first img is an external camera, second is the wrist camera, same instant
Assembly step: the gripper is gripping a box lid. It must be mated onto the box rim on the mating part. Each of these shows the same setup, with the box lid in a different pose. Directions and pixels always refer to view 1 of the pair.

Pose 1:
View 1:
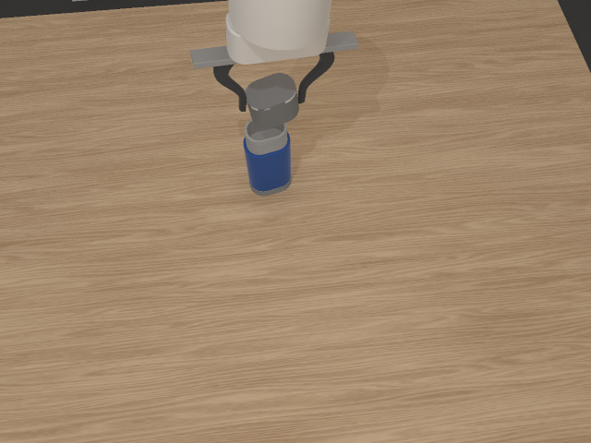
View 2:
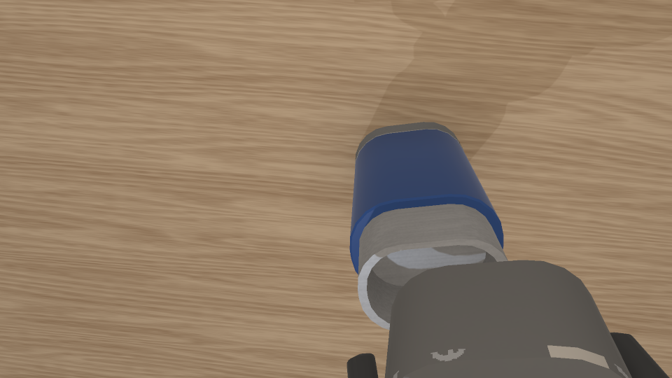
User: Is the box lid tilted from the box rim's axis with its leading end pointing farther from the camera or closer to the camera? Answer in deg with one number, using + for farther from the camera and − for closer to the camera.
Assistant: +2
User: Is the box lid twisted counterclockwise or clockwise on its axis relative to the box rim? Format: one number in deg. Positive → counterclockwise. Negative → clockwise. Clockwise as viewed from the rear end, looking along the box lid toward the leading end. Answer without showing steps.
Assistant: +3
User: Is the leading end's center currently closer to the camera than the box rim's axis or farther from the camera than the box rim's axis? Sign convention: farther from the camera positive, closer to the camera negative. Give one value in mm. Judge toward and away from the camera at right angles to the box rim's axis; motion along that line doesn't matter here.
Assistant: +4
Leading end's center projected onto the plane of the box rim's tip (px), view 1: (275, 123)
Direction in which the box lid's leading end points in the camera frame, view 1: [0.09, 0.39, 0.91]

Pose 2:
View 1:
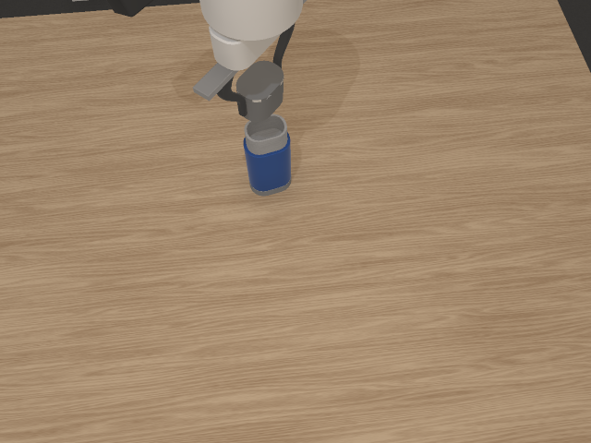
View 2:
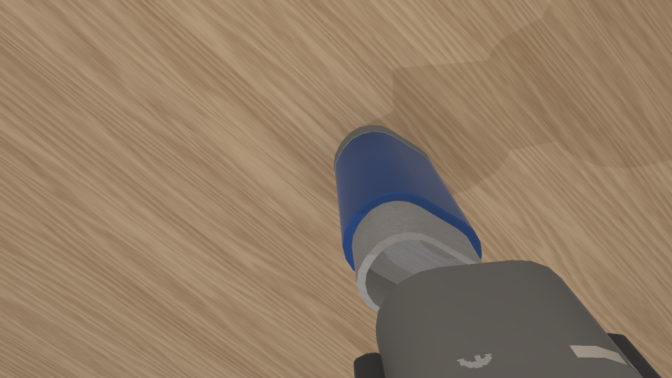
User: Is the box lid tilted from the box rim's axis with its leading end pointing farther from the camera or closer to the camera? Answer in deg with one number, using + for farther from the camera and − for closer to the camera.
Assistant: 0
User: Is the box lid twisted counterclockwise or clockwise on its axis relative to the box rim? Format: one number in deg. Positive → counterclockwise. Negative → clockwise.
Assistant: +37
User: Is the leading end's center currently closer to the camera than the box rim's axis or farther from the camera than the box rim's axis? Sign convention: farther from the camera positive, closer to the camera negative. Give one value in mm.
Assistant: +9
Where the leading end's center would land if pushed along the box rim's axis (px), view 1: (262, 120)
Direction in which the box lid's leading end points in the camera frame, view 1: [-0.04, 0.43, 0.90]
